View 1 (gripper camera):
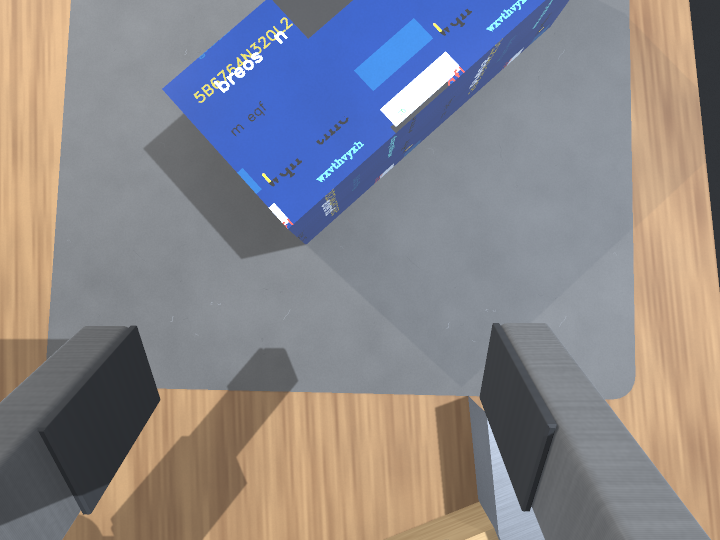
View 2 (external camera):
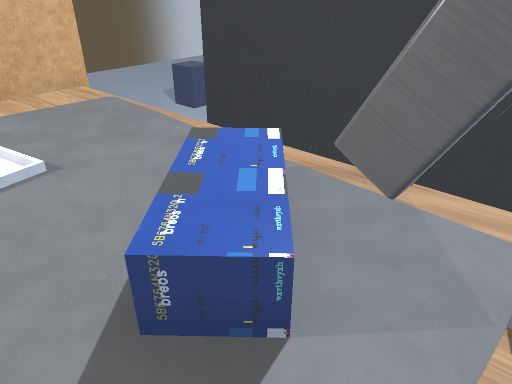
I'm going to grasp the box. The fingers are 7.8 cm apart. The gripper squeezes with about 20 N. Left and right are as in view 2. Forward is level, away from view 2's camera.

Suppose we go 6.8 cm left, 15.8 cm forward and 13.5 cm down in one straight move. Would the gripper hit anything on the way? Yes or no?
Yes
